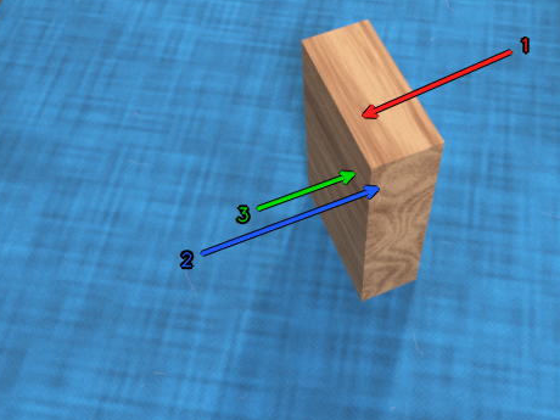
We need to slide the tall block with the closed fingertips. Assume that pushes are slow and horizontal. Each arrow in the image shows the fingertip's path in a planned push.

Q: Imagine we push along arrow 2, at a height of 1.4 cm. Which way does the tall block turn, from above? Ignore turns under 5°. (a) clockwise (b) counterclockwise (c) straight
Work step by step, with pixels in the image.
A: The push goes from [202, 253] to [376, 188].
In the image, it goes mostly right.
The center of mass is at [364, 172]. Projected to the push's height, it's at [361, 215].
The push's line passes above the center of mass.
Pushing right, above the center of mass, turns it clockwise.
Answer: a
